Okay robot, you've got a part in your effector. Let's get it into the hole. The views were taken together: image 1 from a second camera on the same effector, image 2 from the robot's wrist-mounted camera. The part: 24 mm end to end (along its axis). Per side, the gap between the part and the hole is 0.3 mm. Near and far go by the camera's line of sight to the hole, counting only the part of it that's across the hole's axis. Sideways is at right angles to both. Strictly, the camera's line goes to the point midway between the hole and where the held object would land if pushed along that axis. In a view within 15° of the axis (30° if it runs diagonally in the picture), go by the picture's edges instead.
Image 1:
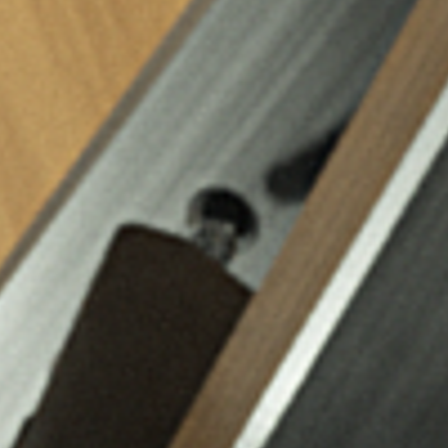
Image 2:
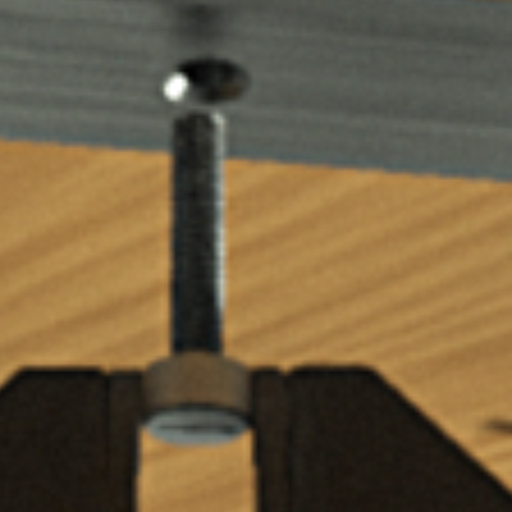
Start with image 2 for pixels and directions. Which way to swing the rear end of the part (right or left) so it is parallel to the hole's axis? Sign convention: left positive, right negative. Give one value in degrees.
-0.1
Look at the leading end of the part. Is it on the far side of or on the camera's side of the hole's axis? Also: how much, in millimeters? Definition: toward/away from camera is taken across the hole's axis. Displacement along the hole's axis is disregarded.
camera's side, 0.6 mm
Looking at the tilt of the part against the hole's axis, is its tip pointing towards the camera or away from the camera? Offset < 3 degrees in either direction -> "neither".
neither
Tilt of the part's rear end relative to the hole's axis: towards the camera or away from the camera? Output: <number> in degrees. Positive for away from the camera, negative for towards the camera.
0.6
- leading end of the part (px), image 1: [215, 240]
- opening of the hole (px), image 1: [222, 221]
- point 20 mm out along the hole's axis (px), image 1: [128, 342]
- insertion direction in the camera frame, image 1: [0.39, -0.44, 0.81]
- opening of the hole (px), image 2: [206, 81]
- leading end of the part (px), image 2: [197, 123]
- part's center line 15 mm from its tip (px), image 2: [196, 309]
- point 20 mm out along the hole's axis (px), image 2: [207, 325]
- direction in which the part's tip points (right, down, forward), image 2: [0.00, -0.90, 0.45]
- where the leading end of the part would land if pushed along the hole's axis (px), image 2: [197, 77]
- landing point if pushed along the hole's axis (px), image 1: [232, 218]
